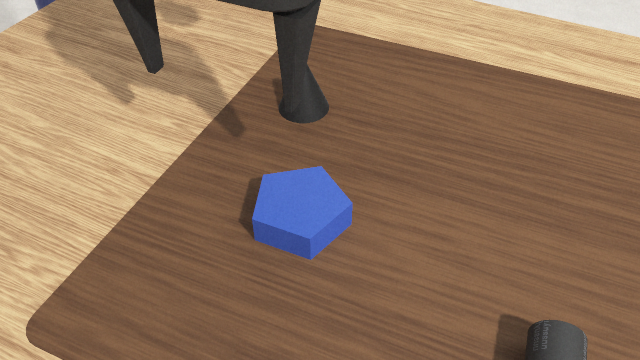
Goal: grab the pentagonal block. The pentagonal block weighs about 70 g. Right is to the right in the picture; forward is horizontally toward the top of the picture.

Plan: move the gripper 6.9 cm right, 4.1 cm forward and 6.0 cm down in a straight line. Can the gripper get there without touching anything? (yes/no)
yes
